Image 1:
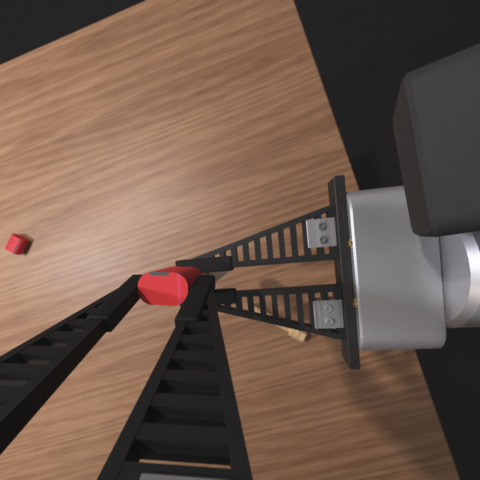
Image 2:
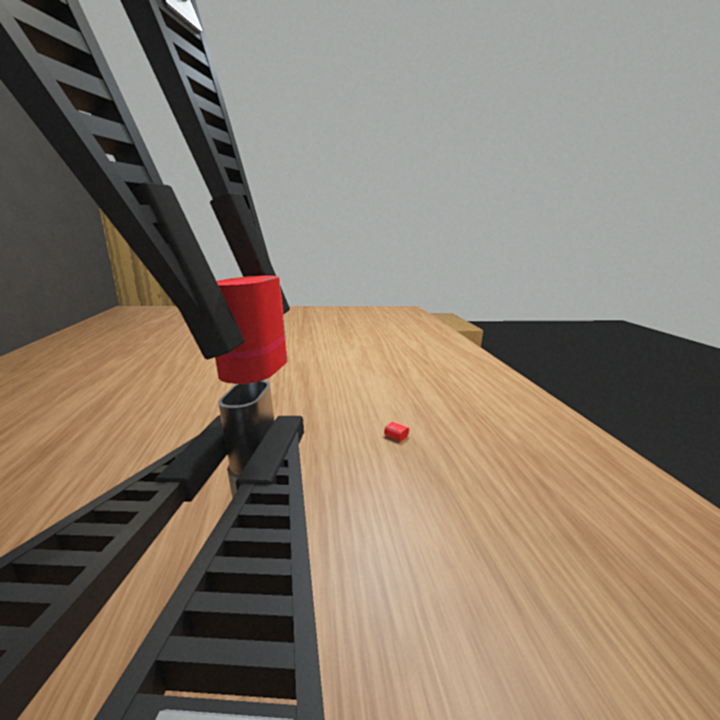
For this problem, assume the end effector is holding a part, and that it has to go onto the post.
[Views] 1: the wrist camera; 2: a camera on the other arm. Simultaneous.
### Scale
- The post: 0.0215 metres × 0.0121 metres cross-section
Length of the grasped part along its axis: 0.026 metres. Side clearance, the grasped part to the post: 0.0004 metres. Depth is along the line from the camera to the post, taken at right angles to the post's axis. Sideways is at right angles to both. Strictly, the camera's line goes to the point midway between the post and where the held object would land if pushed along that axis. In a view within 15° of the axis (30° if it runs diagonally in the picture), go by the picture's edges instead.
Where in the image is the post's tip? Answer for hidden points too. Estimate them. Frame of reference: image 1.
(184, 286)
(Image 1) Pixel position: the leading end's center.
(182, 280)
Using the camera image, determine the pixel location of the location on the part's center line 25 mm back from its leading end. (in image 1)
(163, 288)
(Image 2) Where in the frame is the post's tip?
(245, 392)
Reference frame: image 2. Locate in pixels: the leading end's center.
(255, 369)
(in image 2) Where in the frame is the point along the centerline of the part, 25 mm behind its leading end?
(243, 282)
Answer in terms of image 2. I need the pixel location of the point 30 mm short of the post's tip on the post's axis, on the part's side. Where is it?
(230, 294)
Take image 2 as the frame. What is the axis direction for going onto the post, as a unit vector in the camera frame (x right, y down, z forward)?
[0.03, 0.93, 0.35]
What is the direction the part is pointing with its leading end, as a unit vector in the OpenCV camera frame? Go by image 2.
[0.03, 0.94, 0.33]
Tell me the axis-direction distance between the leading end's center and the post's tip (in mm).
9 mm
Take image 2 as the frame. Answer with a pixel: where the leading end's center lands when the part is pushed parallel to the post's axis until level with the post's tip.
(258, 395)
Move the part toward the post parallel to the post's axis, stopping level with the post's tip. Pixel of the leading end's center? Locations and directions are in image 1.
(187, 277)
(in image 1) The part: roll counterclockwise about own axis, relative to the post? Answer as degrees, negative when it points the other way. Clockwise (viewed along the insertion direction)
-5.1
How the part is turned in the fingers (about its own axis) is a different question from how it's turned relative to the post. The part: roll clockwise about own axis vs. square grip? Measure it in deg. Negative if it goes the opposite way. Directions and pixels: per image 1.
0.0
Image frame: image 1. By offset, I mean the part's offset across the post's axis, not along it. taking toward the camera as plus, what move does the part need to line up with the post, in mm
-4 mm
